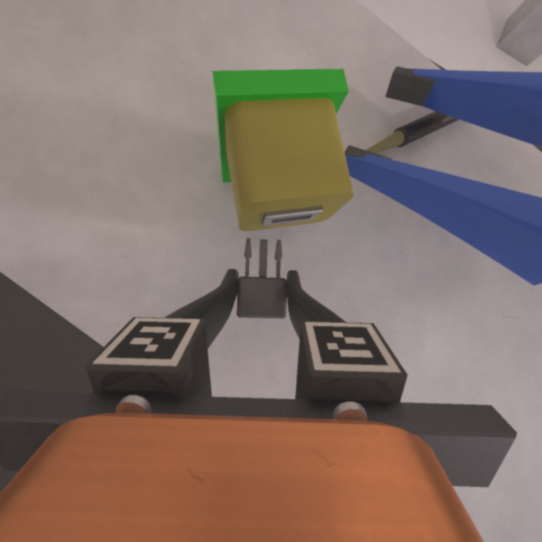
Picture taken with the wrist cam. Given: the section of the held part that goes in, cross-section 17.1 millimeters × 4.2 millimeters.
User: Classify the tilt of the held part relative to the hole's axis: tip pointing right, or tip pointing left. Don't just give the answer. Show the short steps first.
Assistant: Tip at (263, 240)
30 mm back along its center line: (261, 307)
If it were straight, that would be at (275, 306)
The difference has a component of 12.9 px left
At about 2.3 px/mm, that's 12.9 / 2.3 = 5.6 mm
Its rear end leans asin(5.6 / 30) = 11° that way, so its tip points right
=> Right
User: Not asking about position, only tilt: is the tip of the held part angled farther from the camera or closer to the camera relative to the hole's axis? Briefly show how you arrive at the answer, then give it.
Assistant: If it were straight, the held part would be seen about 77° from end-on
It's seen about 72° from end-on
Its rear end leans 77 - 72 = 5° closer to the camera, so its tip points farther from the camera
=> Farther
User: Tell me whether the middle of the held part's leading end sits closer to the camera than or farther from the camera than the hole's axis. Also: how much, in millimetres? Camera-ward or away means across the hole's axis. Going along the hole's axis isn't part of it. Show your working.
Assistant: Tip at (263, 240), hole at (291, 219)
Gap along the axis ≈ 5.6 mm
Pushed straight in, it lands at (261, 228)
Its miss has a component of 3.6 px farther from the camera
Scale that way ≈ 0.66 px/mm
Offset = 3.6 / 0.66 = 5.5 mm
=> Farther, 5.5 mm
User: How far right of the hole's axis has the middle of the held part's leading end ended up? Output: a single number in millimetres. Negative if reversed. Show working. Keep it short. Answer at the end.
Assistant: Tip at (263, 240), hole at (291, 219)
Gap along the axis ≈ 5.6 mm
Pushed straight in, it lands at (261, 228)
Its miss has a component of 31.4 px left
Scale that way ≈ 2.27 px/mm
Offset = 31.4 / 2.27 = 13.8 mm
=> -13.8
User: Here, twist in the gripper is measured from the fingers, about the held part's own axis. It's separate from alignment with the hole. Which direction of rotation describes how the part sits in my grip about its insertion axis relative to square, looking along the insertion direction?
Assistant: Clockwise
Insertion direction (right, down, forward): [-0.17, -0.98, 0.11]
